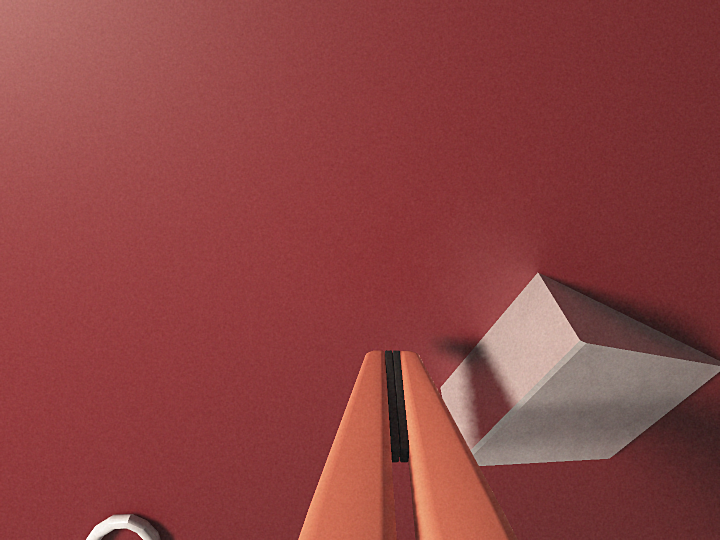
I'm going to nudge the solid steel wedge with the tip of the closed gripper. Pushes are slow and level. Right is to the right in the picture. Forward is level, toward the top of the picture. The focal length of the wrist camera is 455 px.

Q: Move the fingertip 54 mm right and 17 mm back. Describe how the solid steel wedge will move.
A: It slides along with almost no turn.

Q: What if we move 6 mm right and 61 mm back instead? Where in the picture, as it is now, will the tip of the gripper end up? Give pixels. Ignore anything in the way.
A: (401, 479)
